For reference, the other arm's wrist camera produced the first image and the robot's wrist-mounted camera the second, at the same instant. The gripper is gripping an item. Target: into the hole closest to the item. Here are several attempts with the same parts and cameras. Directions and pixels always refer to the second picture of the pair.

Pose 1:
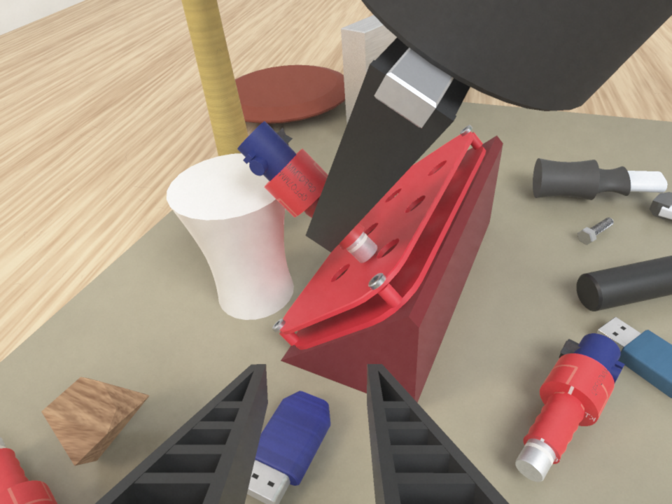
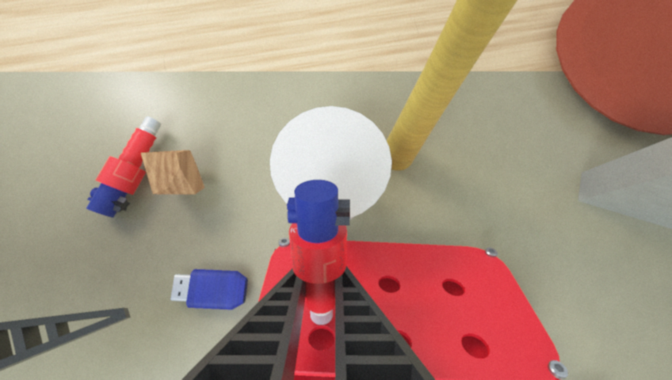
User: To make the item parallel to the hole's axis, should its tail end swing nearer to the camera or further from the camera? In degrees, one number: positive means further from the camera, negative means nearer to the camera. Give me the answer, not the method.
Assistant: -1.0
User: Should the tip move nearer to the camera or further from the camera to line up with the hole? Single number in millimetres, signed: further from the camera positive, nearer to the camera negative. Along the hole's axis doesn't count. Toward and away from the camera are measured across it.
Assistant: -9.2
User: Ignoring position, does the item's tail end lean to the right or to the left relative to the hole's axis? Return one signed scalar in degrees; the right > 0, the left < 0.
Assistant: -2.5

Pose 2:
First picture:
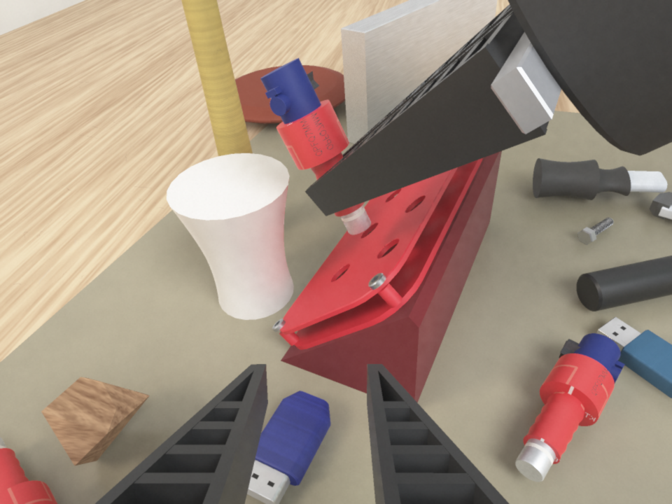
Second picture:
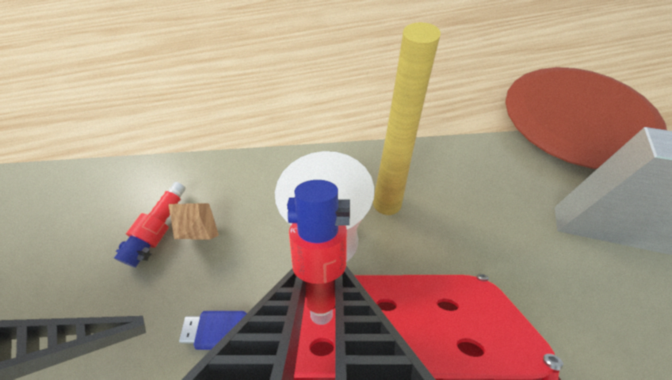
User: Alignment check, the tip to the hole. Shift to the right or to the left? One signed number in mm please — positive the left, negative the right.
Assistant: +0.4
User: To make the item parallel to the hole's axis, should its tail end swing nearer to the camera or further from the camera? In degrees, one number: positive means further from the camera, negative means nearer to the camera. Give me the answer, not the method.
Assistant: +17.6
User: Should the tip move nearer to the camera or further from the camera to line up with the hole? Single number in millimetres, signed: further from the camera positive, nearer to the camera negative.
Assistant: -3.7
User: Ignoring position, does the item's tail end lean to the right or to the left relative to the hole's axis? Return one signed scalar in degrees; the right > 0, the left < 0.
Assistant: 0.0

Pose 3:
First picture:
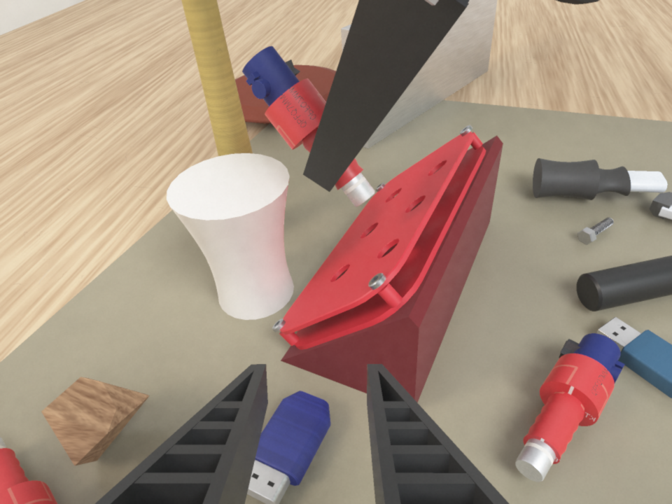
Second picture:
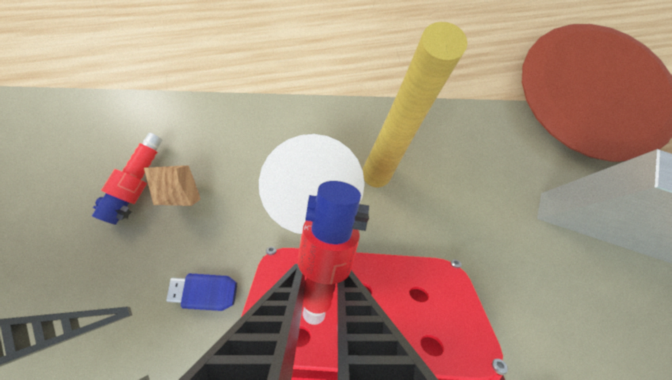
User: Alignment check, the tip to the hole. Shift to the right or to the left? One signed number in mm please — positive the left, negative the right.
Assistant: +6.2
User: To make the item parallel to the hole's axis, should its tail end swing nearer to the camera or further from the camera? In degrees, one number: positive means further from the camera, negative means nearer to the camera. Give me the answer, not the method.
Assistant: +0.3
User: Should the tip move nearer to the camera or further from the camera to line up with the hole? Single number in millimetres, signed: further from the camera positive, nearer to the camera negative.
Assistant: +2.7
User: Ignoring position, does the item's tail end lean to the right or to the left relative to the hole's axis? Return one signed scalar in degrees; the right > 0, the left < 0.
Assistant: +5.7

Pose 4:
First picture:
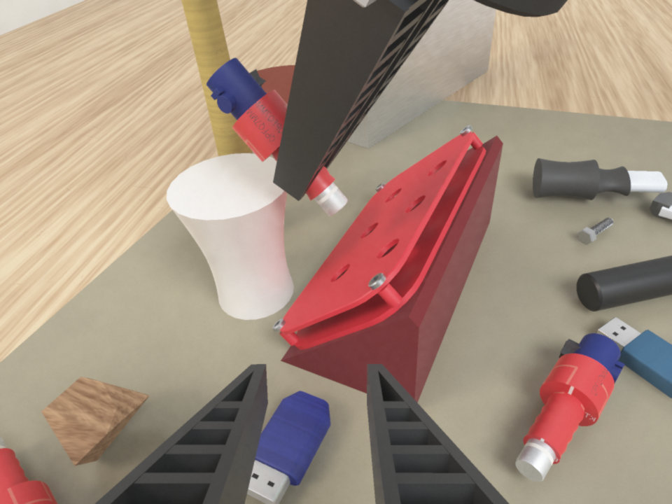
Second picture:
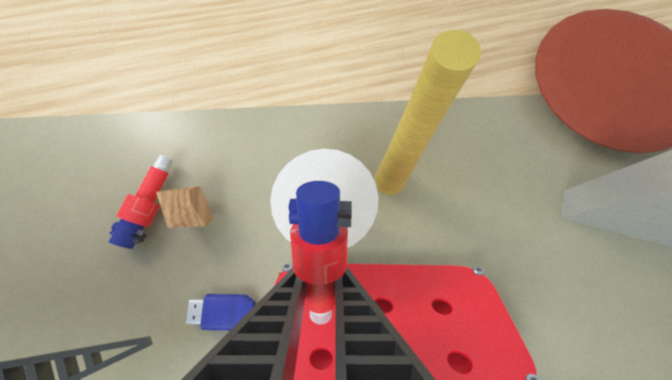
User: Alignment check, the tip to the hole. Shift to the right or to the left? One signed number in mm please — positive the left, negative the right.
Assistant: +0.8
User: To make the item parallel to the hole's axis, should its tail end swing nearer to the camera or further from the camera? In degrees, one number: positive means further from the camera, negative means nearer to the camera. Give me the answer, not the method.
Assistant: +1.0
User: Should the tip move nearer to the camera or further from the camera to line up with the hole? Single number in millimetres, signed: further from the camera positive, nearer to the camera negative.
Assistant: -5.3
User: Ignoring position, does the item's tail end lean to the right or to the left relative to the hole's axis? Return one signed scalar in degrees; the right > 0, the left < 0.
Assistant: +0.7
